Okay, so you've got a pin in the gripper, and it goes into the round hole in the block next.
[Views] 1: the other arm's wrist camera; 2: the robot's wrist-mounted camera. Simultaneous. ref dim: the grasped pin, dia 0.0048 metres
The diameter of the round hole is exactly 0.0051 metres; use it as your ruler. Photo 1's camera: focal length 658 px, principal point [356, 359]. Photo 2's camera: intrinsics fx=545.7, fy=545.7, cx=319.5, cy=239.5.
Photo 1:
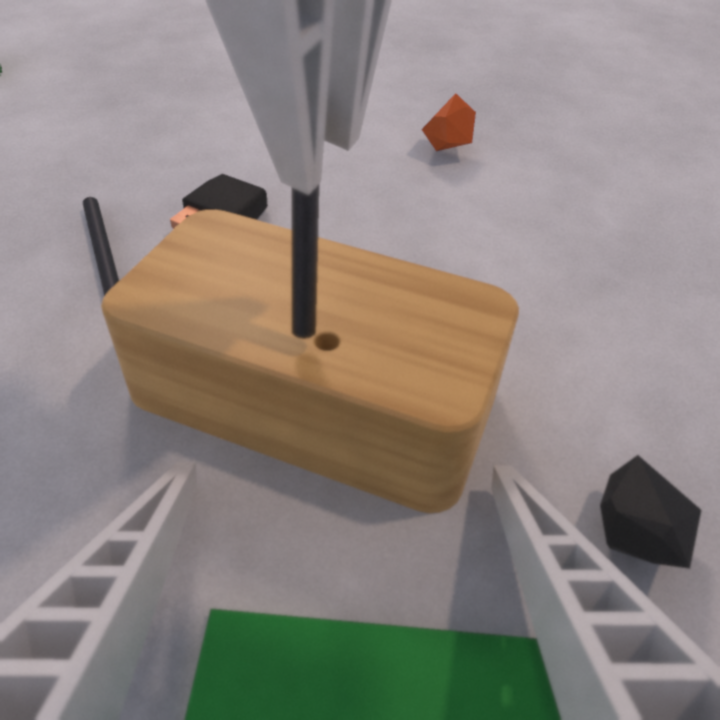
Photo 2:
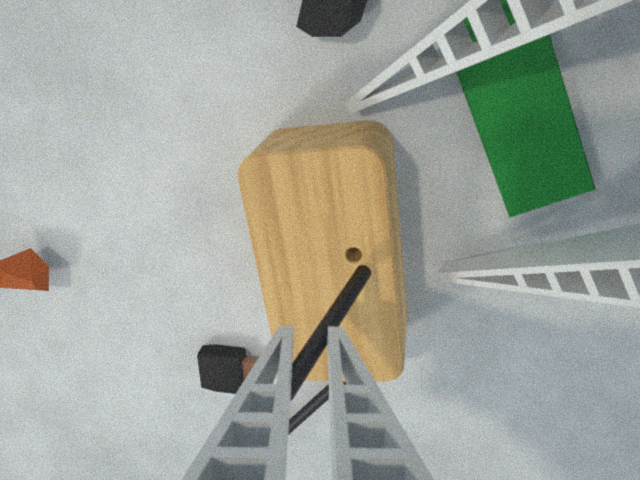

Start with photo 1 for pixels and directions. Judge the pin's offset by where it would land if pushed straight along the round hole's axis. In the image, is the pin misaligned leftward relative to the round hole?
Yes
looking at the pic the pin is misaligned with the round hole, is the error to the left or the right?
to the left
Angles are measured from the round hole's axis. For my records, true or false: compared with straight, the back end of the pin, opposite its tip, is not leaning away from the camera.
False
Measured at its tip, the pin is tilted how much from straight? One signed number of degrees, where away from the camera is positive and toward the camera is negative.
-16°
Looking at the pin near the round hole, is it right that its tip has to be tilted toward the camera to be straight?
No
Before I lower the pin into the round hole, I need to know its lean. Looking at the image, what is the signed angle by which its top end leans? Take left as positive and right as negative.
-2°
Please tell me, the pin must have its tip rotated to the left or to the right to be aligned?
To the right.
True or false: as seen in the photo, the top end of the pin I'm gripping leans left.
False
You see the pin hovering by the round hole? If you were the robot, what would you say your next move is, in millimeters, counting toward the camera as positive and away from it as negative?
-1.6 mm
